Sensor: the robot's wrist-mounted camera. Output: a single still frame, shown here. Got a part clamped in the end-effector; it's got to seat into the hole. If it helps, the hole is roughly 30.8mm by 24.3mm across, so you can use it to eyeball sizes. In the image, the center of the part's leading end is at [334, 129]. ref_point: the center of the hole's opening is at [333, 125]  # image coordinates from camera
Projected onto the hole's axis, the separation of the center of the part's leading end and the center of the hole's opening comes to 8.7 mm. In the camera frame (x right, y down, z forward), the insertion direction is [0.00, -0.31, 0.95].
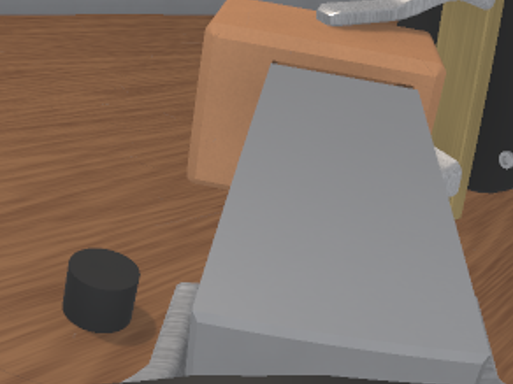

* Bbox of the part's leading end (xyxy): [258, 66, 413, 187]
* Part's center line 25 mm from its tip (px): [332, 181]
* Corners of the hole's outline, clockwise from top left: [272, 60], [414, 86], [390, 186], [255, 162]
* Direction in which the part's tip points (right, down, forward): [0.00, -0.31, 0.95]
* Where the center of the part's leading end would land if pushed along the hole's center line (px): [334, 114]
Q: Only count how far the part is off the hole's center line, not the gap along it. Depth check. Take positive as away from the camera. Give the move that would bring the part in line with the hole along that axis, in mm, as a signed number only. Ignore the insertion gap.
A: +2.7
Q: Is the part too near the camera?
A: Yes
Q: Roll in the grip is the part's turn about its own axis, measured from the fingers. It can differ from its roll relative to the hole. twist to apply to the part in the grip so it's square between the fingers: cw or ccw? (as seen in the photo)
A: ccw
